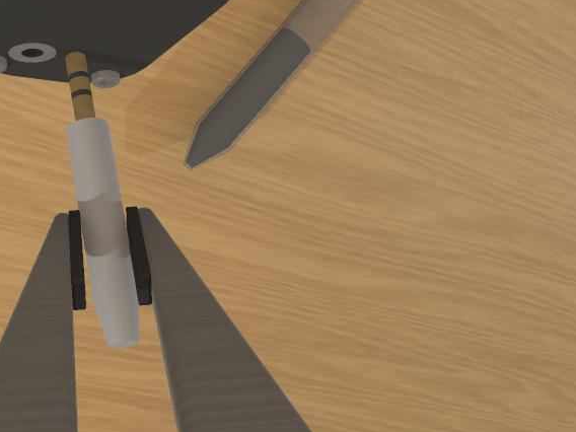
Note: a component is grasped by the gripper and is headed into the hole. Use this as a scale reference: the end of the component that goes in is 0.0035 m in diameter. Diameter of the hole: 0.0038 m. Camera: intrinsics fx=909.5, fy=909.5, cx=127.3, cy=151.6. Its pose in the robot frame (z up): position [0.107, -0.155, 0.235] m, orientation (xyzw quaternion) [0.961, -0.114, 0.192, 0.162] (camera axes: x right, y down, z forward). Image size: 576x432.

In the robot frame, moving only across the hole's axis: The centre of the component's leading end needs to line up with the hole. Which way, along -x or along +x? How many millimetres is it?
7 mm -x
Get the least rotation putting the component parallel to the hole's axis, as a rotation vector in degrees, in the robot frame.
[6, -5, -3]
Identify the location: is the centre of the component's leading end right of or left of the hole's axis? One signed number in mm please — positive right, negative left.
+7
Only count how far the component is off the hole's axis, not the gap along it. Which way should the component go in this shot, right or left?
It should go left.
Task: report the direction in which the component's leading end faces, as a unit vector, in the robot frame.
[0.23, 0.73, -0.64]
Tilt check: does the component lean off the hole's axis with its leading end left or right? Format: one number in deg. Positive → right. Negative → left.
-6
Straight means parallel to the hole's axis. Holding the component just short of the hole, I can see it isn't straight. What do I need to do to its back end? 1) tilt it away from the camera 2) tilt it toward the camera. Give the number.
1
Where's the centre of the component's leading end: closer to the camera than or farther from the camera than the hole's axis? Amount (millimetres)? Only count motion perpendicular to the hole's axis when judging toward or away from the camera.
1 mm farther
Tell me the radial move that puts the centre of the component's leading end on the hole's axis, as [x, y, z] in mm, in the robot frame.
[-6.9, 1.5, -1.9]
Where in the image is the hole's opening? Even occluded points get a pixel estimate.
(32, 52)
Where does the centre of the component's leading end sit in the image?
(74, 54)
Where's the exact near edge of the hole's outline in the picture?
(32, 48)
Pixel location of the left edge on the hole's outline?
(21, 53)
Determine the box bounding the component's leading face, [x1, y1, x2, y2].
[67, 51, 81, 58]
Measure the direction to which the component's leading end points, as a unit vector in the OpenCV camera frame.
[-0.17, -0.91, 0.38]
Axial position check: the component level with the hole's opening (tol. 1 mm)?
Yes
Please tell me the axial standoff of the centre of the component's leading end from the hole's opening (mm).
0
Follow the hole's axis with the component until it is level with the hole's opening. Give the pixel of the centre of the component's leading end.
(74, 53)
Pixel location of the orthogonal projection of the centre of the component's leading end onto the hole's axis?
(32, 54)
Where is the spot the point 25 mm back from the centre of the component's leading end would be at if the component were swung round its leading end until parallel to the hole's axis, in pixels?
(80, 193)
